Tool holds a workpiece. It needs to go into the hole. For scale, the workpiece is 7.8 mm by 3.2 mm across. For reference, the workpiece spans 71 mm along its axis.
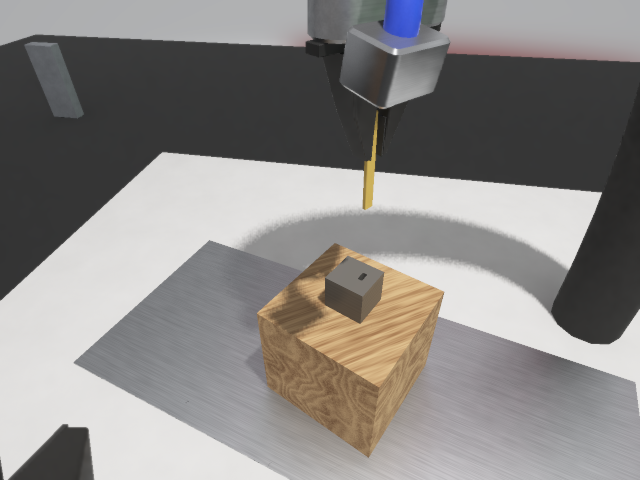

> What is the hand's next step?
Swing the workpiece's upper end 2 deg to the far side, pivoting on its lower end. Twist it 13 deg counterclockwise, as seen from its upper end. Move the workpiece 0.001 m right and 0.001 m to the far side. Then push it straight in.

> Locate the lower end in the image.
(367, 207)

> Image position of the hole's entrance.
(362, 276)

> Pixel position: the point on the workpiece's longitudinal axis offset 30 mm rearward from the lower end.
(369, 170)

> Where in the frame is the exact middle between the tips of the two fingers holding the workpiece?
(369, 155)

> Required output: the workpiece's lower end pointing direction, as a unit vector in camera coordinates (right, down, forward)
[0.03, 0.76, 0.65]

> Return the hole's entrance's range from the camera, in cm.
34.3 cm

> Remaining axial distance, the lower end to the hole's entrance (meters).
0.069 m

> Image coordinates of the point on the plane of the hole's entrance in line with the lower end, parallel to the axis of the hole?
(361, 277)
